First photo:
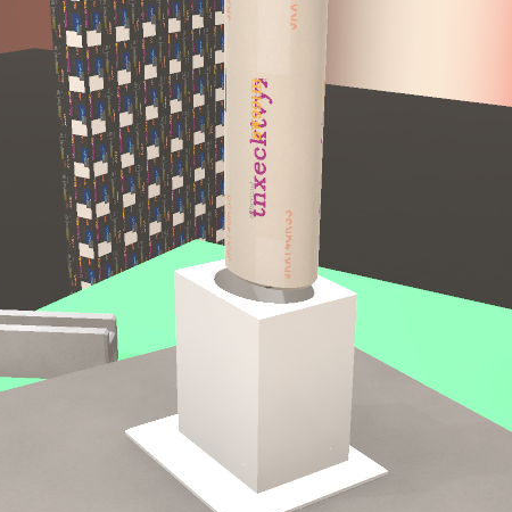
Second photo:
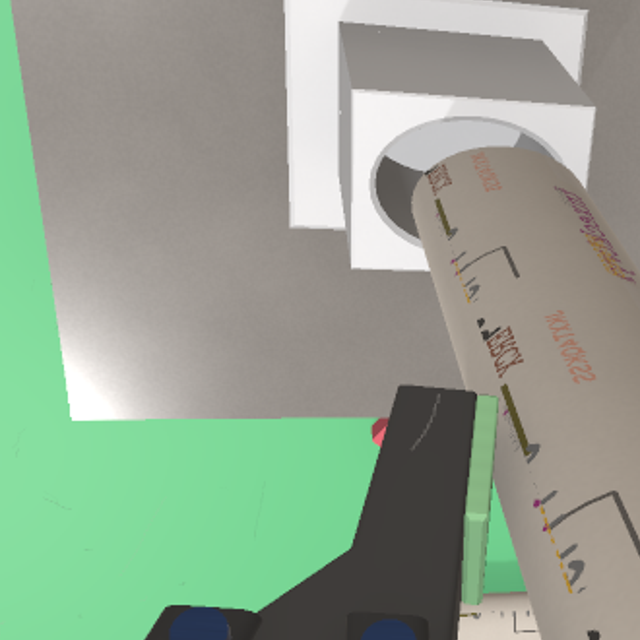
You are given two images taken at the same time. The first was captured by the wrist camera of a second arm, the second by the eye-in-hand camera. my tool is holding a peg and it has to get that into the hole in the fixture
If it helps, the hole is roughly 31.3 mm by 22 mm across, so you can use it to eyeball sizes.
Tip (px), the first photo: [270, 272]
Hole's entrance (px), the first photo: [263, 280]
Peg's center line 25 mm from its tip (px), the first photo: [272, 174]
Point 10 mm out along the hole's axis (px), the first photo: [264, 243]
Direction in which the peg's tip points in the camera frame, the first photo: [-0.02, 0.91, 0.41]
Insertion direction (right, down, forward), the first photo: [-0.02, 0.92, 0.39]
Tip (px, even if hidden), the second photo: [500, 203]
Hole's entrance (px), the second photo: [472, 189]
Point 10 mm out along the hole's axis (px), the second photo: [481, 211]
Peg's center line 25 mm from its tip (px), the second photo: [529, 264]
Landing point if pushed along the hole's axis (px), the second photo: [496, 195]
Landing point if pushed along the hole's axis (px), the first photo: [270, 286]

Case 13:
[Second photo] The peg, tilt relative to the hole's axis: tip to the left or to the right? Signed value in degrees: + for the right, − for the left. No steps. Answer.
0

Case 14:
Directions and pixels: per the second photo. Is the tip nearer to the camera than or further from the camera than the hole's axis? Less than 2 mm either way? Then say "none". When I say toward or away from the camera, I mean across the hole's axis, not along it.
Further

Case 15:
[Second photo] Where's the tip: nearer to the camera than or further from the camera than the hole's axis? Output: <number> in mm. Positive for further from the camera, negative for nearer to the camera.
2.5

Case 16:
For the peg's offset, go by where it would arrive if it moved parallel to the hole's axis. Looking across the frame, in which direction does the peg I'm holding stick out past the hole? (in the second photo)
To the right.

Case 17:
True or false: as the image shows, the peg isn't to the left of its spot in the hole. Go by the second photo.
True

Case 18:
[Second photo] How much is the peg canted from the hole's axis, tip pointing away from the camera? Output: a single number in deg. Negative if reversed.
-1

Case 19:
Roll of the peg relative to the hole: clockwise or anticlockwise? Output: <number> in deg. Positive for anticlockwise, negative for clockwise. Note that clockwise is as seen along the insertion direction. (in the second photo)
0

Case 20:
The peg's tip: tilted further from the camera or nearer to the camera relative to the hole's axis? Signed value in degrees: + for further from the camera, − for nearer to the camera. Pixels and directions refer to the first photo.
1
